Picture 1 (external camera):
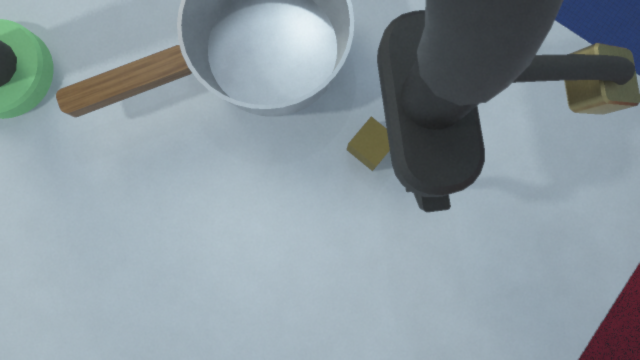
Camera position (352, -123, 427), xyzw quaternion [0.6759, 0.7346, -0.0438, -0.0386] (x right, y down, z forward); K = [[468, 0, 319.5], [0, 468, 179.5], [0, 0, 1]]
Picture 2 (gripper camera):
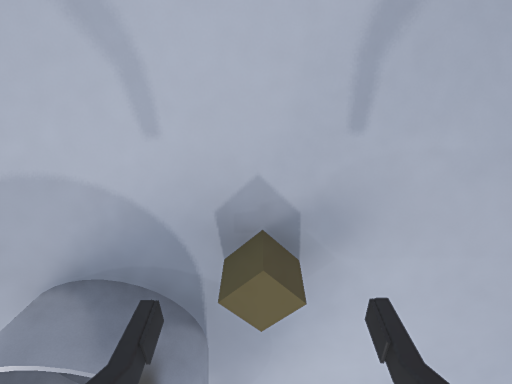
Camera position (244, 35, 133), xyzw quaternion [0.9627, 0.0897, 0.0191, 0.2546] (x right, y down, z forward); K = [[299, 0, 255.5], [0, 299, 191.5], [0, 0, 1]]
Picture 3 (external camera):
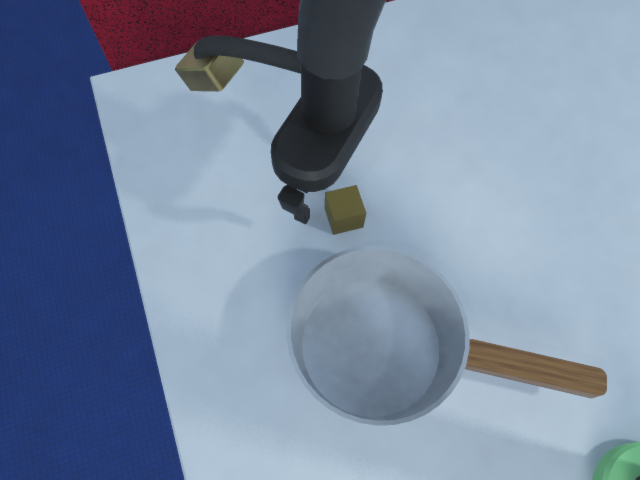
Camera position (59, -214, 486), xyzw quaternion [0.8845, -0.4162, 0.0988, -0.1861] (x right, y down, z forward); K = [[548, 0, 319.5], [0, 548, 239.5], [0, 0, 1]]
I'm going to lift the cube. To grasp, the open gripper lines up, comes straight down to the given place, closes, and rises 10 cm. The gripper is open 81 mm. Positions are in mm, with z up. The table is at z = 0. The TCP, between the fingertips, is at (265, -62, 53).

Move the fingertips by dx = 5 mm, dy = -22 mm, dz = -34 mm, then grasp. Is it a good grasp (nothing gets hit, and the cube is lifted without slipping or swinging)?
Yes.

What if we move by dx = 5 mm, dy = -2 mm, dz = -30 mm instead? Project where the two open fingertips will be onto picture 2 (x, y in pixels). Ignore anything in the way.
(189, 262) and (355, 260)

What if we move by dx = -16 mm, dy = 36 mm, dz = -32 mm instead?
(146, 188) and (337, 184)
